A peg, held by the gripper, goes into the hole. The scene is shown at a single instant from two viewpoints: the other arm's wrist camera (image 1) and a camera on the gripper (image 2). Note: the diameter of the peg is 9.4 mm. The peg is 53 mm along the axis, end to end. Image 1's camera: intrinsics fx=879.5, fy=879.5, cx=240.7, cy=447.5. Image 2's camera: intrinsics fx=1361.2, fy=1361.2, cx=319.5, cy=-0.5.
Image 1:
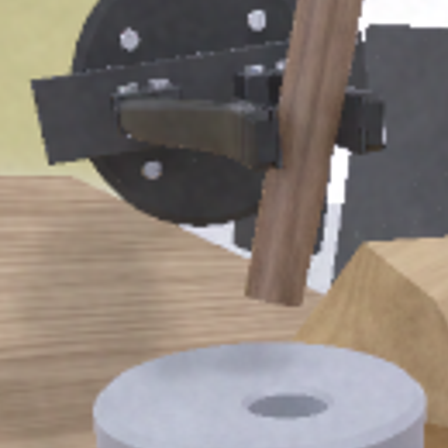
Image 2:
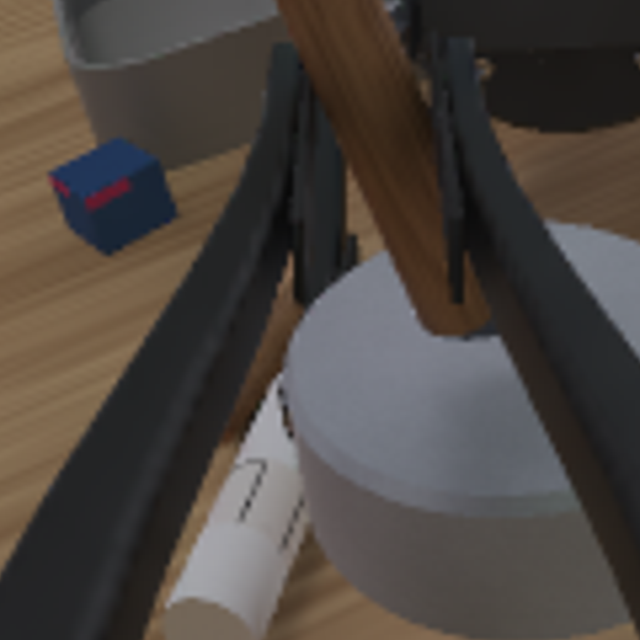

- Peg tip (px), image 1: [273, 299]
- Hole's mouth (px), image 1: [287, 401]
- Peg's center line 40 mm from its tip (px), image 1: [326, 24]
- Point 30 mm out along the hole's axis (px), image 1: [283, 189]
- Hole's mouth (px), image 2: [471, 303]
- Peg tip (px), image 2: [460, 304]
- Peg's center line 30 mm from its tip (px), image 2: [358, 67]
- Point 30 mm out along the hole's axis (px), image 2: [444, 77]
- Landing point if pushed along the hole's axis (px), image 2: [471, 392]
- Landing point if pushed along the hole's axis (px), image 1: [274, 368]
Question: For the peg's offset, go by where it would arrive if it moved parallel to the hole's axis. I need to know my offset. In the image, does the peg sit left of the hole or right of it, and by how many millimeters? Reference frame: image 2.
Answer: Left of it, 1 mm
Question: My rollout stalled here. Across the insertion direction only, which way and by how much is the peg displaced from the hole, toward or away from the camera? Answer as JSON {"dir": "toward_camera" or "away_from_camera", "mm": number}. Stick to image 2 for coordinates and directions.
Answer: {"dir": "toward_camera", "mm": 16}
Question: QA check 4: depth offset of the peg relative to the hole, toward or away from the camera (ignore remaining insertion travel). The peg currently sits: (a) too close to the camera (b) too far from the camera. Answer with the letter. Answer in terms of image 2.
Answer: a
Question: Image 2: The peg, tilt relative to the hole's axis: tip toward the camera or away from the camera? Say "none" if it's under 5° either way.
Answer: none
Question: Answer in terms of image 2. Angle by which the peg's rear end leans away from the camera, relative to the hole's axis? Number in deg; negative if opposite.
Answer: -2.3
